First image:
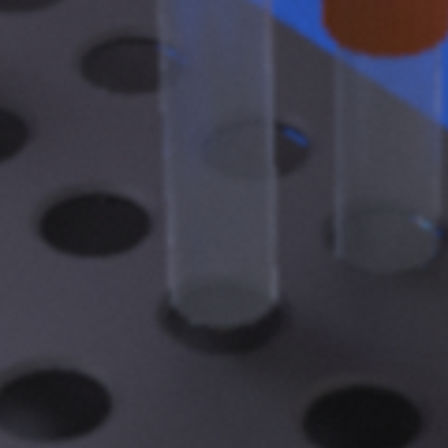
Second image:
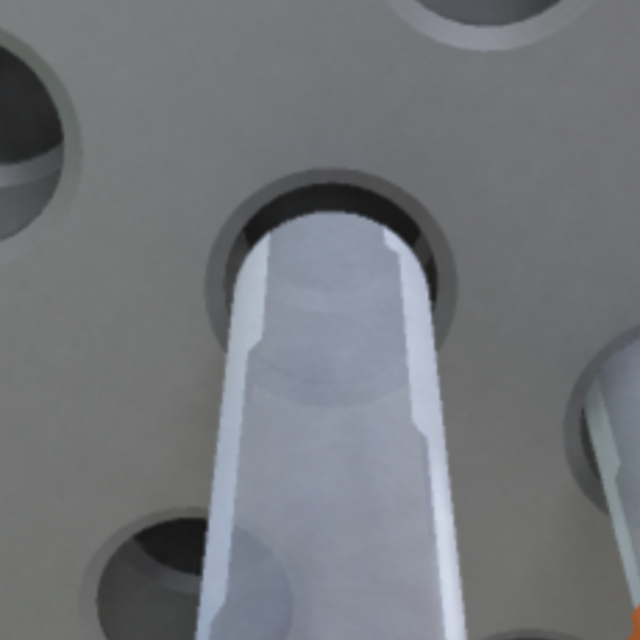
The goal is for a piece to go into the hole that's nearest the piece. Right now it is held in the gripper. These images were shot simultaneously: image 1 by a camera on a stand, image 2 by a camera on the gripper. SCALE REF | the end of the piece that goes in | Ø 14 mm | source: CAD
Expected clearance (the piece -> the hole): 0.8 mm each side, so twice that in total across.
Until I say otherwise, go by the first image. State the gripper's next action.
It's lined up and straight, so guide it straight in.
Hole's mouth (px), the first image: (224, 314)
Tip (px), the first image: (223, 301)
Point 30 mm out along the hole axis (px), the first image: (218, 125)
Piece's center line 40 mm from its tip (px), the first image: (215, 45)
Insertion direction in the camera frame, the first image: [0.00, 0.74, 0.67]
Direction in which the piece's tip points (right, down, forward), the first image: [0.00, 0.74, 0.67]
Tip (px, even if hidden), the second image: (331, 301)
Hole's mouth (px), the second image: (331, 291)
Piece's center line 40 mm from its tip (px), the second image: (331, 561)
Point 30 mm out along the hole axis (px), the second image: (331, 468)
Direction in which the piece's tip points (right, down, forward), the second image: [0.00, -0.49, 0.87]
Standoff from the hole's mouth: 2.1 mm
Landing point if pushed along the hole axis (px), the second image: (331, 291)
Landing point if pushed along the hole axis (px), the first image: (224, 314)

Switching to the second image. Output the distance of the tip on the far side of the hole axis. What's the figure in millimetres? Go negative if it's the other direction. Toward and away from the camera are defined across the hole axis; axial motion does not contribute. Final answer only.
0.0
